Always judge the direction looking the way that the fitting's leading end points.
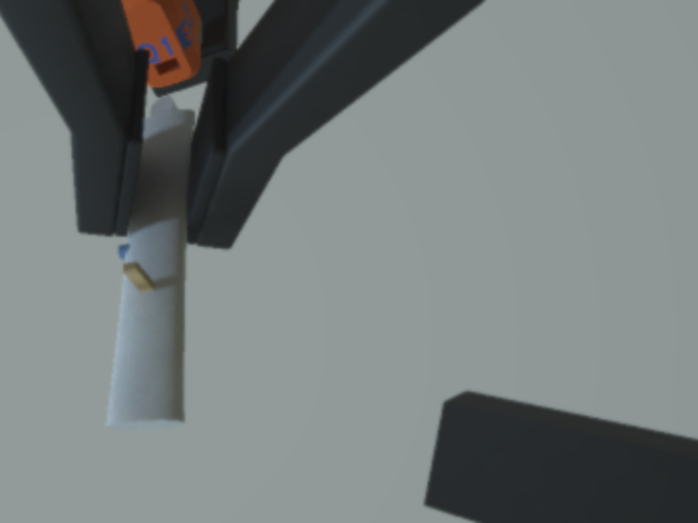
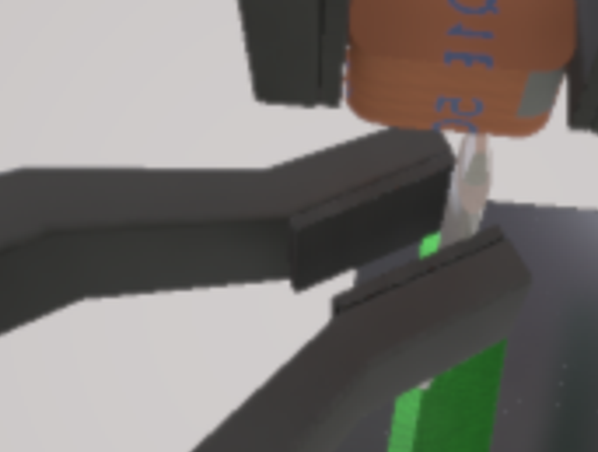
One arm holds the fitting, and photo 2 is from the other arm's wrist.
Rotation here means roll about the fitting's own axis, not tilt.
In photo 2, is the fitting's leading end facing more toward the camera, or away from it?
toward
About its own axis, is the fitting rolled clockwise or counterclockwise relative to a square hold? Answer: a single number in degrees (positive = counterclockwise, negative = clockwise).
+31
